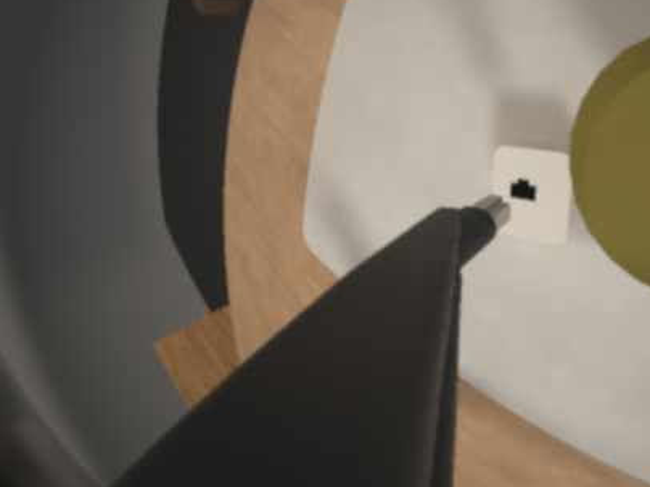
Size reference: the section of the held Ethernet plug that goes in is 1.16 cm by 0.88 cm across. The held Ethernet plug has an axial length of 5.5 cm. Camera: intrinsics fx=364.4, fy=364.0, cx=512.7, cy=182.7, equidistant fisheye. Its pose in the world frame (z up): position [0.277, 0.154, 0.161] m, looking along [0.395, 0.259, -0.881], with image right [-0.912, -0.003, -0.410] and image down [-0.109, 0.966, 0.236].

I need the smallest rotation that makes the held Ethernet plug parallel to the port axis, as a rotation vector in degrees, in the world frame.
[4, -1, 0]
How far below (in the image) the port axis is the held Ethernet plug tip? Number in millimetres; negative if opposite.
0.0
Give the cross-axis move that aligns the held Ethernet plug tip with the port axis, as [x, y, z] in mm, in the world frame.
[-0.3, 0.0, 0.0]
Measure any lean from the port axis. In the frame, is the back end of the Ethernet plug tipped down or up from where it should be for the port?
down
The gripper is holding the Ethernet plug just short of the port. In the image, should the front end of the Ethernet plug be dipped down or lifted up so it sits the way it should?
down
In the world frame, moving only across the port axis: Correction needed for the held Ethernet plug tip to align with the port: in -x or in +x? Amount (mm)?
-x, 0.3 mm
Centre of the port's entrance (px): (523, 191)
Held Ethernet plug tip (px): (496, 208)
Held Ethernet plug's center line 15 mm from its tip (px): (476, 224)
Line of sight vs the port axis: 28°
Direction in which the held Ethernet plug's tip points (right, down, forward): [0.42, -0.30, 0.86]
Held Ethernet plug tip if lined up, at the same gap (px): (497, 208)
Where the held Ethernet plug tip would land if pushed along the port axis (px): (522, 191)
